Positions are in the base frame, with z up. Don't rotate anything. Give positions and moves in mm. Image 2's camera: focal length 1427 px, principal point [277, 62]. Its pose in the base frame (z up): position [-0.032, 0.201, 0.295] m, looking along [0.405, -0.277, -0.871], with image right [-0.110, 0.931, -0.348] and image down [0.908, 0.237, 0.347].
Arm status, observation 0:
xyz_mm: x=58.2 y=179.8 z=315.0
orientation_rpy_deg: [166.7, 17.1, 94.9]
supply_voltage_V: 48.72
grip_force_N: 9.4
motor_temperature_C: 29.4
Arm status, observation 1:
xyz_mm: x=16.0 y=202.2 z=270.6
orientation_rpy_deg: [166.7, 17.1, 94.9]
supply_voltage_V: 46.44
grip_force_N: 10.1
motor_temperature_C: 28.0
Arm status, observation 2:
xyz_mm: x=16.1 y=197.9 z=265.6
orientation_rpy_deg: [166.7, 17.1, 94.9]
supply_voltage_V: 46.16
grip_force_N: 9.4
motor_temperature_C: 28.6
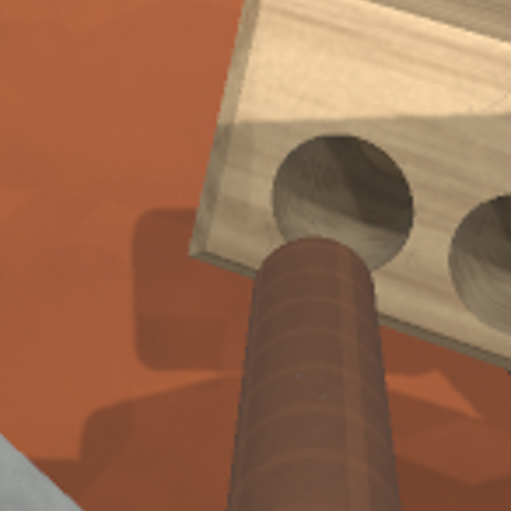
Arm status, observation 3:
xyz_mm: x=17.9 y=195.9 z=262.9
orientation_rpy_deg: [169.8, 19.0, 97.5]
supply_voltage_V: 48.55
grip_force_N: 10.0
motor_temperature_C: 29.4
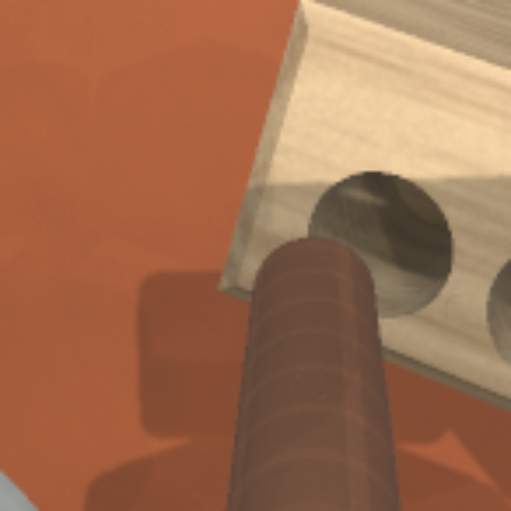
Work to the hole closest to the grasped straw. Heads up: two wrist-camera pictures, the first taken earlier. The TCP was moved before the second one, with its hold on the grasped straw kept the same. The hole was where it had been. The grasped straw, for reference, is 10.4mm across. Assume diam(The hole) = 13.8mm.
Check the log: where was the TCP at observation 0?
x=58.2 y=179.8 z=315.0
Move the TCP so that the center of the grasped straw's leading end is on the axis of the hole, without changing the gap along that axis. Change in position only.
x=-2.0 y=2.5 z=-0.4
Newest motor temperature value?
29.4 C
